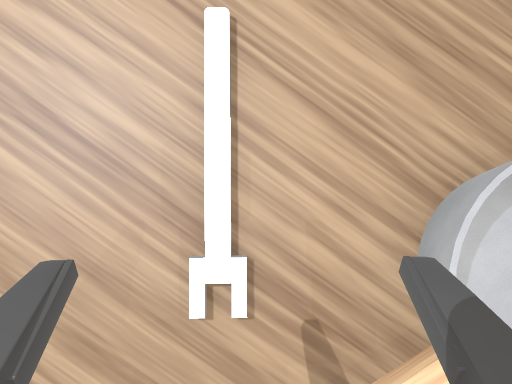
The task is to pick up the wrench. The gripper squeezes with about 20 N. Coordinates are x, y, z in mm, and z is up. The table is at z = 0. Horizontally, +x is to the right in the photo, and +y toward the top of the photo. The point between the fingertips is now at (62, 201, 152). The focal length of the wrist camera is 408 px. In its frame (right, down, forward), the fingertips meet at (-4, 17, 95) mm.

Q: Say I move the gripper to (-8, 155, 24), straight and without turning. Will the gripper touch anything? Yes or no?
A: No

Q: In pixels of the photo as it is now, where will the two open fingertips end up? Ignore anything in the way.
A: (39, 316) and (180, 314)

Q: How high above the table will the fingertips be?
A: 24 mm
